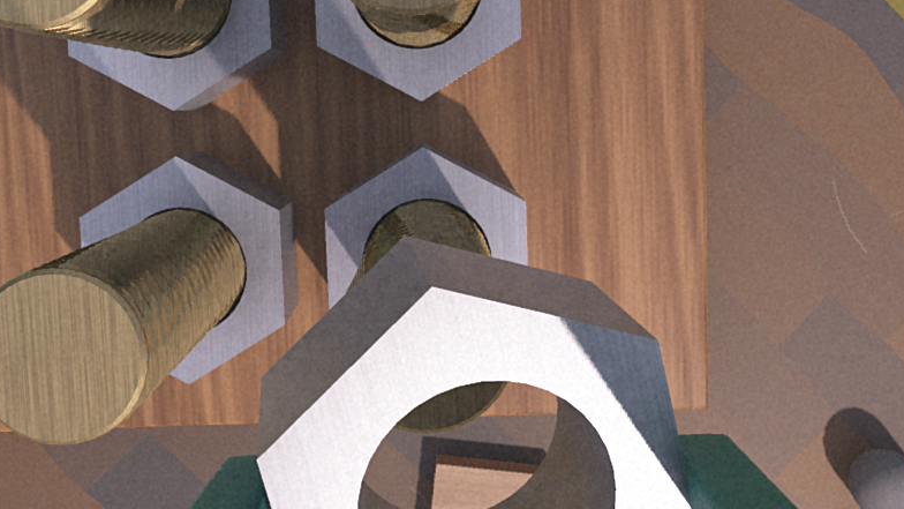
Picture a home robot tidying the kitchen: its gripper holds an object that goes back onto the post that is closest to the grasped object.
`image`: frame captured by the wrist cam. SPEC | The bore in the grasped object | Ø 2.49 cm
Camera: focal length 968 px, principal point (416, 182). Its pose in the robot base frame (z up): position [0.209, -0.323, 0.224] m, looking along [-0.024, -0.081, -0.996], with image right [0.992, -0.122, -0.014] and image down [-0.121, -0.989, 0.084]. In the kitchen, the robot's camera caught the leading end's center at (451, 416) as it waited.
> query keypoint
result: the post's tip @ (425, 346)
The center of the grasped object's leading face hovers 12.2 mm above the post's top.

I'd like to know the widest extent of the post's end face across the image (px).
171 px

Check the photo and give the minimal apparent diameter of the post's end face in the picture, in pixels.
167 px

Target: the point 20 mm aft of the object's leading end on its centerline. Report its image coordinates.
(488, 503)

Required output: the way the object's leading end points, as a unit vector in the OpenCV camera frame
[-0.14, -0.17, 0.98]

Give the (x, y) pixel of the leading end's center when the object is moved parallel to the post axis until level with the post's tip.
(449, 385)

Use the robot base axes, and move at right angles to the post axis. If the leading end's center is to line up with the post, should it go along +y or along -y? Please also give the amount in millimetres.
+y, 5.4 mm

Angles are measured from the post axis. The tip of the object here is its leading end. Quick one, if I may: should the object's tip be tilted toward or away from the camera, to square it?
Away

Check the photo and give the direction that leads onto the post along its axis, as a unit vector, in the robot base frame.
[0.00, 0.00, -1.00]

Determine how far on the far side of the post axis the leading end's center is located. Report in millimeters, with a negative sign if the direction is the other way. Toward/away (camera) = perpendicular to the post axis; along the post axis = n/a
5.1

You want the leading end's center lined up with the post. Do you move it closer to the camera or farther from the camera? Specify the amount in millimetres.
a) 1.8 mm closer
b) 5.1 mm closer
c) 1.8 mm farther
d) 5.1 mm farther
b

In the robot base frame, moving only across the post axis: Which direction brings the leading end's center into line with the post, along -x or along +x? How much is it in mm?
-x, 2.4 mm
